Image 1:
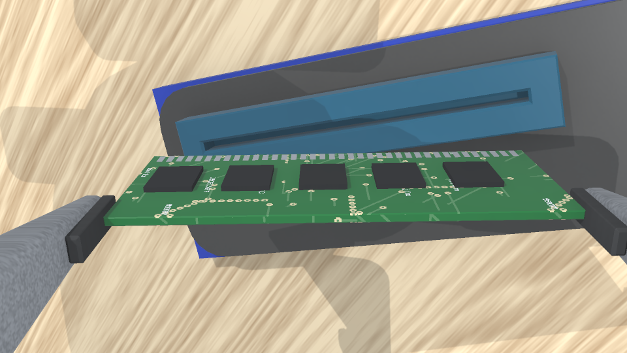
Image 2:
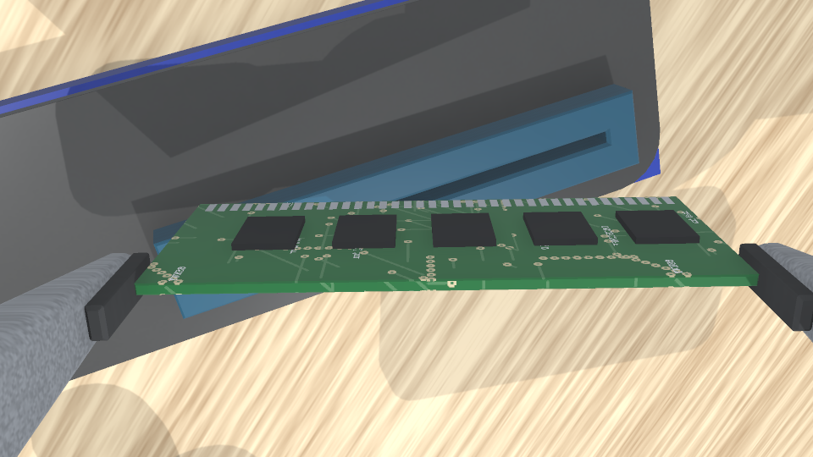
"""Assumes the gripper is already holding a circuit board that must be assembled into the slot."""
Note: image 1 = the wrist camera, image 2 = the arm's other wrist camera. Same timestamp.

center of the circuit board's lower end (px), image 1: (337, 156)
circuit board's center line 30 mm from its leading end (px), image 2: (444, 276)
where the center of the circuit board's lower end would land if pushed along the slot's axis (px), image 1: (352, 141)
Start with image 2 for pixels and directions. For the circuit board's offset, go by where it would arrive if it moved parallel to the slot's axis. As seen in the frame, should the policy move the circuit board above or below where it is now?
Below
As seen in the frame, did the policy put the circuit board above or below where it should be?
Above
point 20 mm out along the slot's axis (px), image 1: (323, 145)
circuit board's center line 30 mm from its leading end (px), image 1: (342, 212)
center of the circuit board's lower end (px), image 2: (437, 204)
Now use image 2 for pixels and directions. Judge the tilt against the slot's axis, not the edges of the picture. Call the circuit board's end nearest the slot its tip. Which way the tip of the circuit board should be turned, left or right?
It should be turned to the left.
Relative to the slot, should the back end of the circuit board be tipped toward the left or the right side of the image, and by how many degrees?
Toward the right side, 18 degrees
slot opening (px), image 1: (349, 124)
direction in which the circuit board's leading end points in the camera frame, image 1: [0.01, -0.34, 0.94]
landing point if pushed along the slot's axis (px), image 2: (412, 180)
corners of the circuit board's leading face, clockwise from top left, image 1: (162, 155), (513, 150), (512, 157), (163, 163)
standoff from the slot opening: 13 mm
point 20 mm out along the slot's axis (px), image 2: (456, 240)
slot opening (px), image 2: (417, 200)
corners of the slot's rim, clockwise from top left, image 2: (209, 263), (602, 133), (603, 144), (214, 274)
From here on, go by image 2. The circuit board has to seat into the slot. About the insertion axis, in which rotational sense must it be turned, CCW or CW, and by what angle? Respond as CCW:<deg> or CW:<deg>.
CCW:12
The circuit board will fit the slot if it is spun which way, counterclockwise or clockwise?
counterclockwise
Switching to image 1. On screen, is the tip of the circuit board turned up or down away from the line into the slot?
up
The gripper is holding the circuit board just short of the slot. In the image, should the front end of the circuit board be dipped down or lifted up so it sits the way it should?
down
